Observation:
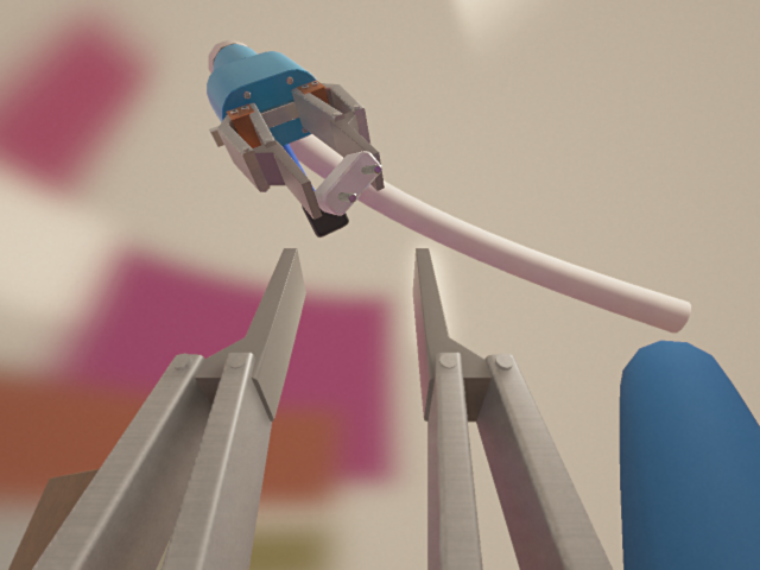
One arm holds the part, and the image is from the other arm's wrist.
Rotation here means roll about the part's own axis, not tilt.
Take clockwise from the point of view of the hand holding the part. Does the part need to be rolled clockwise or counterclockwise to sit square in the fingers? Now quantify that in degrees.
23.7° counterclockwise
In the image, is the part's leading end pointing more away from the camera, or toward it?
Toward
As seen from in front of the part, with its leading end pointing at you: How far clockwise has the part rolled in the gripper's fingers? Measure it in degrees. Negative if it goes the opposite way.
-23.7
